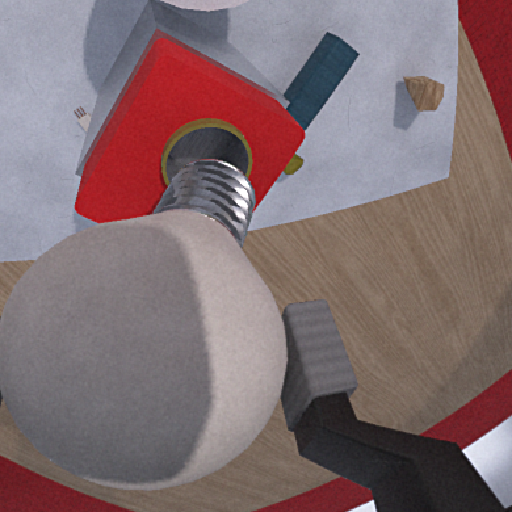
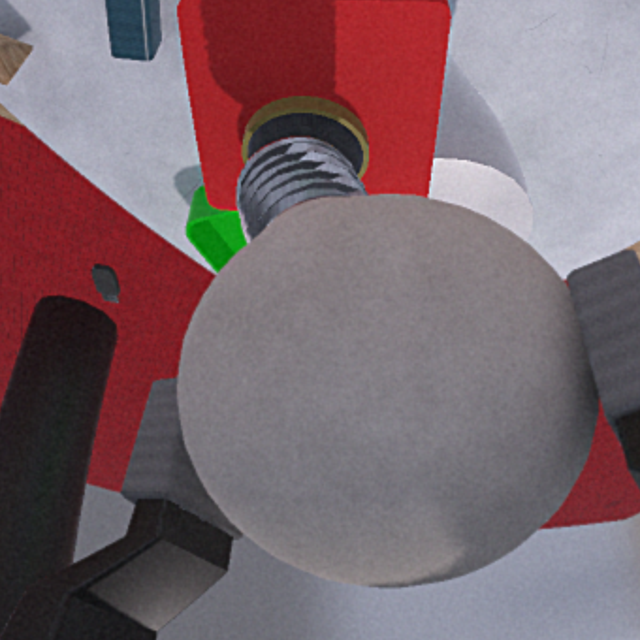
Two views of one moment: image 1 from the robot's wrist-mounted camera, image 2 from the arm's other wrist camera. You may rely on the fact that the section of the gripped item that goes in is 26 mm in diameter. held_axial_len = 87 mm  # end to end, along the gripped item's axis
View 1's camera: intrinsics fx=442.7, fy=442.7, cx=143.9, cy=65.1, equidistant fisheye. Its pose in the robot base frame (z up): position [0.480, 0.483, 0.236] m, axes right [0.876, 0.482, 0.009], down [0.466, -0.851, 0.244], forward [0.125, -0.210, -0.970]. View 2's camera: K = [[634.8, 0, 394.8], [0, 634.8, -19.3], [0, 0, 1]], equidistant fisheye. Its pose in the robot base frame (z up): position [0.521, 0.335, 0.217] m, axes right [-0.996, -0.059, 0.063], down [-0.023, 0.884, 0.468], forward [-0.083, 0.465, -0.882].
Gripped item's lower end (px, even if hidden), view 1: [213, 193]
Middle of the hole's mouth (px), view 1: [207, 165]
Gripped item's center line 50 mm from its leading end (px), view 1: [156, 322]
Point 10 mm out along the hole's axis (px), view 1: [212, 180]
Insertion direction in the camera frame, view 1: [-0.01, -0.24, 0.97]
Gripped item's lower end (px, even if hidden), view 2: [294, 187]
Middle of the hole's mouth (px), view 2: [305, 157]
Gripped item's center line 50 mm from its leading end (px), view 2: [367, 348]
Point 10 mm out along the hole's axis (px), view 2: [303, 188]
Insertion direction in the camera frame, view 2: [-0.06, -0.47, 0.88]
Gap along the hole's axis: 12.1 mm
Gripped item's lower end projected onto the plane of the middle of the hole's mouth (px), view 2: [297, 148]
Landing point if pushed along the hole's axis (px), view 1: [207, 174]
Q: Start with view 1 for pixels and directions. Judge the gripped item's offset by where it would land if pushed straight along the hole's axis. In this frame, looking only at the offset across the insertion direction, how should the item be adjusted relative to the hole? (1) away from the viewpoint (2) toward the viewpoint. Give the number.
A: 2
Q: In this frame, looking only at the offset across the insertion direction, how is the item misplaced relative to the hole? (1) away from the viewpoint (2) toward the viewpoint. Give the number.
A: 1
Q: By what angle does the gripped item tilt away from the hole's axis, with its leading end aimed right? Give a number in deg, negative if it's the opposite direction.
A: 22
